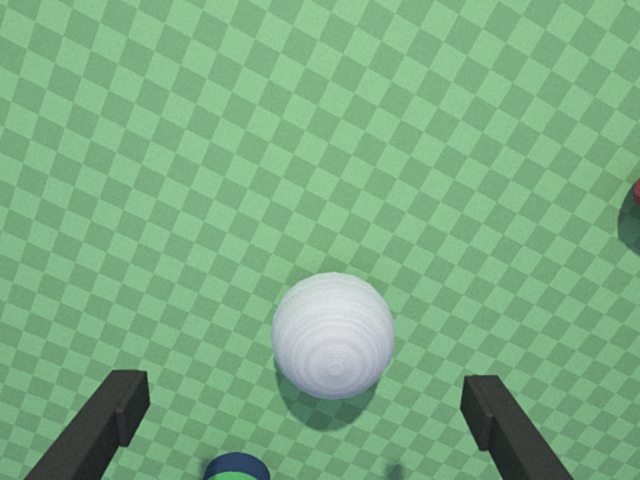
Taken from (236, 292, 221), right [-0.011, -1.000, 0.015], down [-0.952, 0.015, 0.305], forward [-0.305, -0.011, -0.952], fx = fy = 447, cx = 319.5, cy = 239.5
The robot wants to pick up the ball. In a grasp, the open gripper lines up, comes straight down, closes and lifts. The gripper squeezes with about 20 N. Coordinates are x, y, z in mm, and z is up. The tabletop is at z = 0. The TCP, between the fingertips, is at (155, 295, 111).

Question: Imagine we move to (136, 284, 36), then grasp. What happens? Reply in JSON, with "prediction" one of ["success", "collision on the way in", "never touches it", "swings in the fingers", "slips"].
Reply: {"prediction": "success"}
